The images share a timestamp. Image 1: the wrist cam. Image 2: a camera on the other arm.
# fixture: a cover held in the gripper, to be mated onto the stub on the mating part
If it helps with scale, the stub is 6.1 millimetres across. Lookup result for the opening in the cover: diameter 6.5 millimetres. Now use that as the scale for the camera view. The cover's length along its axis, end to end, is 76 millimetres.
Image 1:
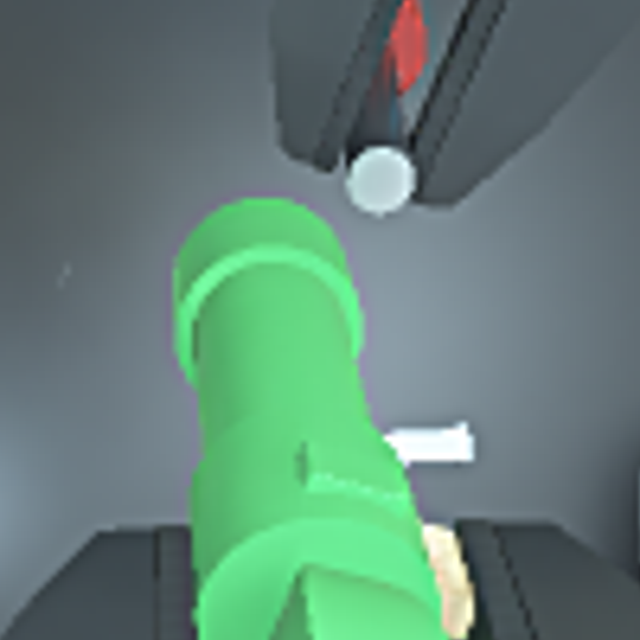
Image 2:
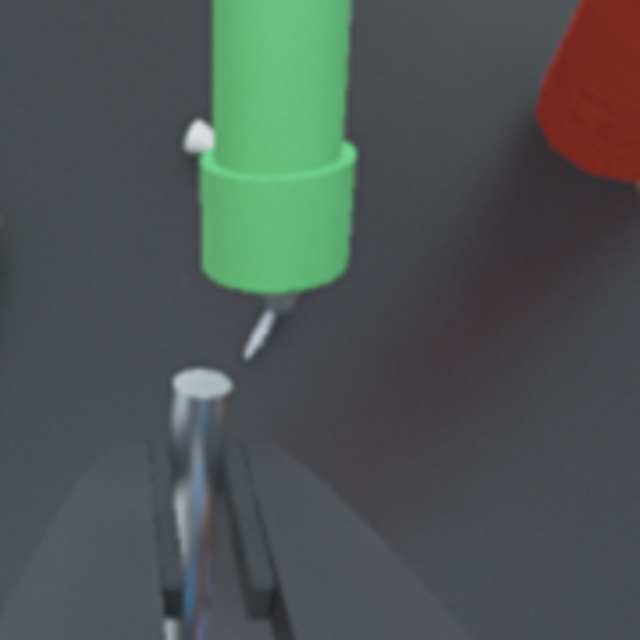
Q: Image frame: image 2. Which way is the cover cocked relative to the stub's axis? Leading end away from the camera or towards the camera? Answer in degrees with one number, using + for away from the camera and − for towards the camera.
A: 2

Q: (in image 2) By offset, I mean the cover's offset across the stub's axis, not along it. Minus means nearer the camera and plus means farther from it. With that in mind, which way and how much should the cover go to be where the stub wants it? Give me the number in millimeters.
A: -10 mm

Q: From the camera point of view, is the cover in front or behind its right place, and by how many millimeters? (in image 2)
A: Behind, 10 mm

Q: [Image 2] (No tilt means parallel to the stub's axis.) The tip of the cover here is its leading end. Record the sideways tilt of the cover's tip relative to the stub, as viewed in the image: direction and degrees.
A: Right, 5°

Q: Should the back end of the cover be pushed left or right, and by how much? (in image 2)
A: Right, 5°

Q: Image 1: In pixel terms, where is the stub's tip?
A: (380, 180)

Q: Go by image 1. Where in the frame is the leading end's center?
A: (259, 281)

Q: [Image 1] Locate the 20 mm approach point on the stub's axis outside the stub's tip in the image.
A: (388, 259)

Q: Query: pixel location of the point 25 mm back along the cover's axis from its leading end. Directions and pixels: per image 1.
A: (281, 406)

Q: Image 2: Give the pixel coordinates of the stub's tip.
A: (202, 383)

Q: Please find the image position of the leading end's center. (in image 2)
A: (274, 263)

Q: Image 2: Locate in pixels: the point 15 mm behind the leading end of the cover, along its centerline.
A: (277, 122)

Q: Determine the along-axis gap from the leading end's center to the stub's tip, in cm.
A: 1.0

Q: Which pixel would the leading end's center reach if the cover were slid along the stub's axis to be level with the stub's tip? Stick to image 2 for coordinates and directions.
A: (264, 346)

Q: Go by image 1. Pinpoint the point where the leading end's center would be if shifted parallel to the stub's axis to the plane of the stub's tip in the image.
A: (262, 242)
